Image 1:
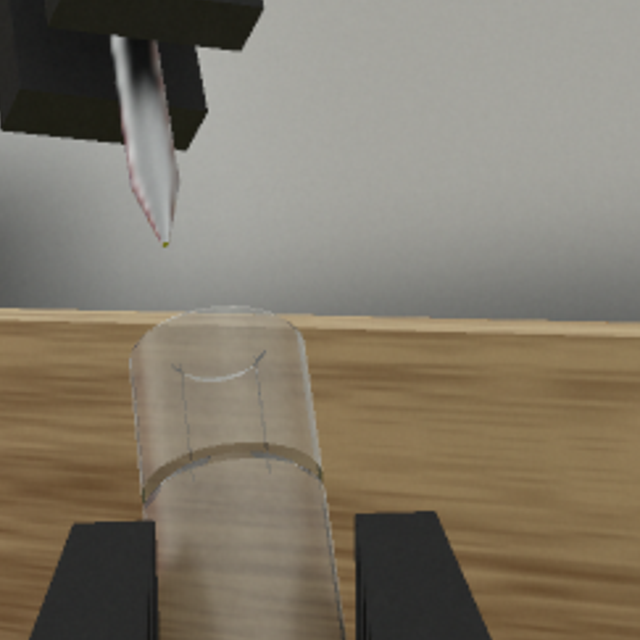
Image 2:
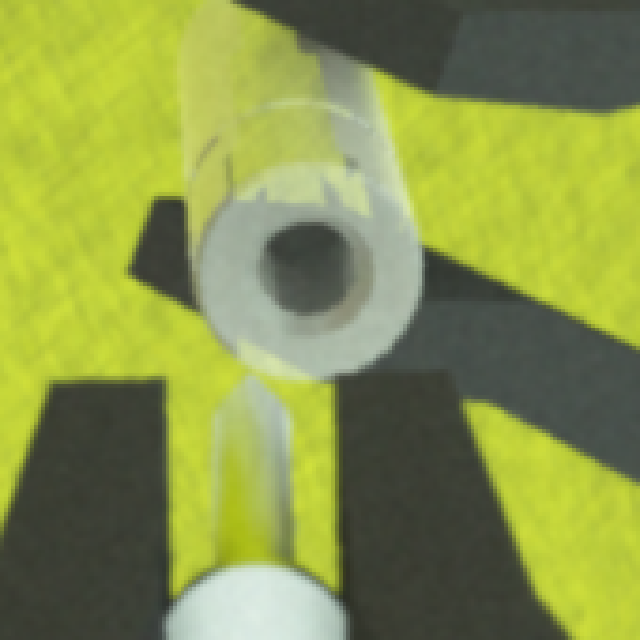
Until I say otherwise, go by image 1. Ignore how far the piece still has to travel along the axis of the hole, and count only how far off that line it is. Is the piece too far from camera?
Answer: Yes
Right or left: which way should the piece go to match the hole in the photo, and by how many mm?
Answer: Right, 3 mm
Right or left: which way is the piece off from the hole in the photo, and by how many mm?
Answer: Left, 3 mm
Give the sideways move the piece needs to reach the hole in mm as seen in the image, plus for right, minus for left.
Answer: +3 mm
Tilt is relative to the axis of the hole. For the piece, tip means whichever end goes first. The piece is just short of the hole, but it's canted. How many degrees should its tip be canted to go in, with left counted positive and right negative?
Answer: +3°
